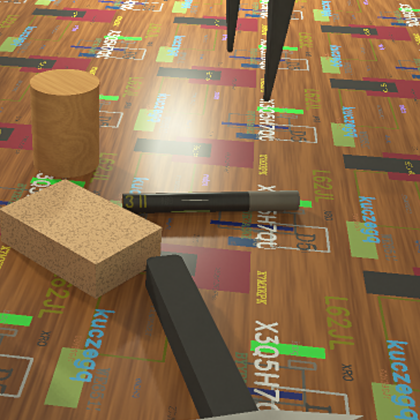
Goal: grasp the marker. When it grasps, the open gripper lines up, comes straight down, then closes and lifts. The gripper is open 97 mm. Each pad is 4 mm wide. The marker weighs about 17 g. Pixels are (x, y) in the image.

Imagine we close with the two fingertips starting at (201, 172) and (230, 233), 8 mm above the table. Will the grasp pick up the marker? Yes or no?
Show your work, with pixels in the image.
Way in: clear.
The fingers overlap it by 8 mm from their tips.
Width at the pads: 15 mm
Once gripped, the pads press on it about 5° from head-on.
Weight: about 17 g
Center of mass: (210, 202), 4 mm horizontally from the middle of where it's gripped
The pads can hold that.
Answer: Yes
